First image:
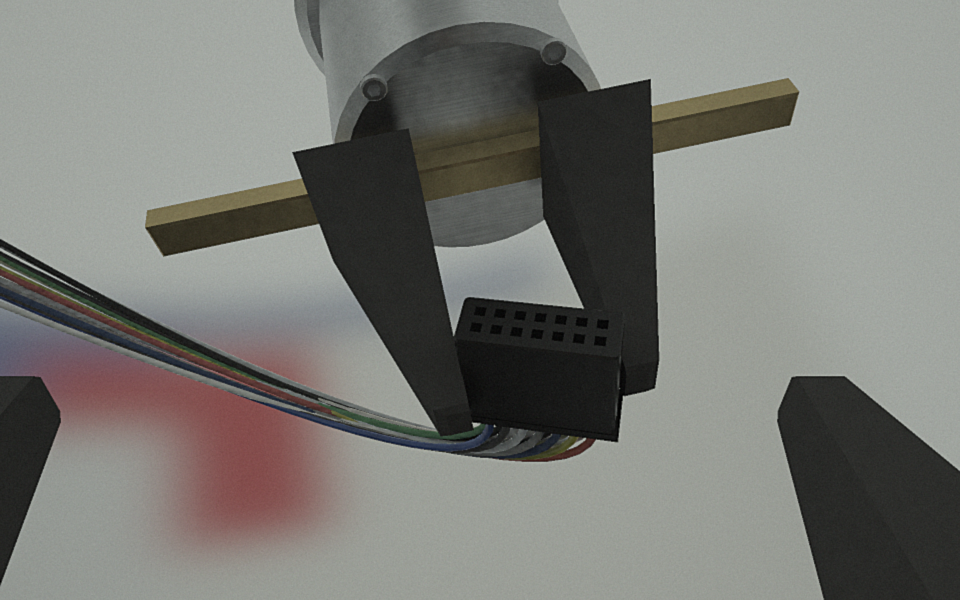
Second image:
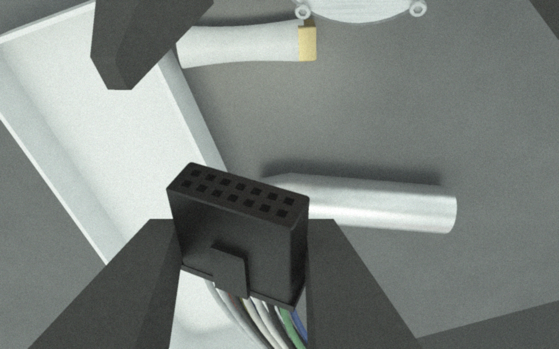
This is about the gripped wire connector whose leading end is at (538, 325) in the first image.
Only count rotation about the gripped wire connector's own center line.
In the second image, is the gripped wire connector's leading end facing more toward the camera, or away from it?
toward
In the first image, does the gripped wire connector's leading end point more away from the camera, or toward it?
toward
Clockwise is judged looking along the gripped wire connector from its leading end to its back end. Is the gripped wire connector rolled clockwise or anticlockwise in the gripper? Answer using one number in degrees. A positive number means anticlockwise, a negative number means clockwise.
-23.1
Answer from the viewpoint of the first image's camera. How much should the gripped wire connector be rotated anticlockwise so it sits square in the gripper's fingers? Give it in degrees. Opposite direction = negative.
23.1
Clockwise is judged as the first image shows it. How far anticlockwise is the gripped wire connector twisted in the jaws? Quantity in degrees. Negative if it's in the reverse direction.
-23.1
